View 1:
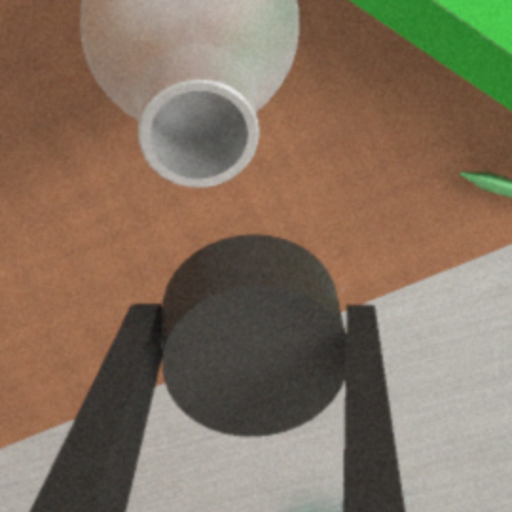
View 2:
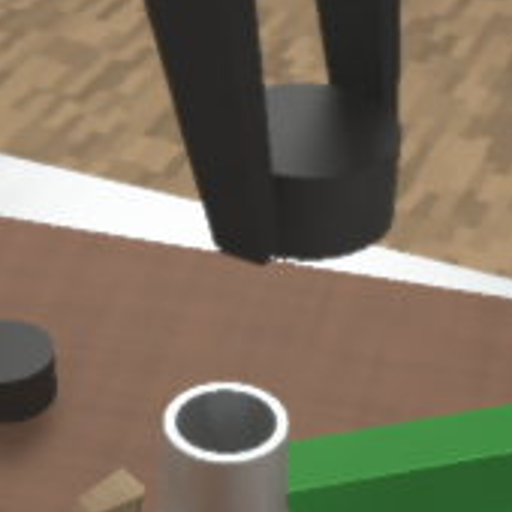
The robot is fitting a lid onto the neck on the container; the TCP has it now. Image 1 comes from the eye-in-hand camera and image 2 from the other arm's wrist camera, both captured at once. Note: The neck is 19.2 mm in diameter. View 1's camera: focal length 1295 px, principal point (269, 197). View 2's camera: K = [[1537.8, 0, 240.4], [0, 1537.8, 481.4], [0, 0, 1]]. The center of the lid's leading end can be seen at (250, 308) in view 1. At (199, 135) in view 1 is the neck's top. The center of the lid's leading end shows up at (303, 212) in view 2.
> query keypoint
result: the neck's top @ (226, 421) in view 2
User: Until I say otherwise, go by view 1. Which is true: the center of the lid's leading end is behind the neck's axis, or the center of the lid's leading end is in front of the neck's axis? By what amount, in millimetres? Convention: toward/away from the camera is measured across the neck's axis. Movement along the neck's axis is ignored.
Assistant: 9 mm behind
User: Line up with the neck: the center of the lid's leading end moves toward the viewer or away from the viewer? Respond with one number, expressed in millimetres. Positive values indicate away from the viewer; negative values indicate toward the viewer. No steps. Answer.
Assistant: -9
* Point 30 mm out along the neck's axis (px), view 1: (206, 232)
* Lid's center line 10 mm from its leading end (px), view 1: (254, 352)
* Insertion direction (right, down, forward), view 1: [-0.08, -0.49, 0.87]
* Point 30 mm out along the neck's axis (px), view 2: (229, 252)
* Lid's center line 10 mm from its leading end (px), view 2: (307, 146)
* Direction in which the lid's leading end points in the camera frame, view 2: [-0.02, 0.74, 0.67]
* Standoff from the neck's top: 37 mm
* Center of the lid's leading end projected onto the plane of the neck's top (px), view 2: (291, 424)
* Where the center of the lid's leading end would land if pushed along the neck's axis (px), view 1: (234, 179)
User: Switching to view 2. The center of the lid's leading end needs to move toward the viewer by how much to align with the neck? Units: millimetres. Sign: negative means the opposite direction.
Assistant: 0
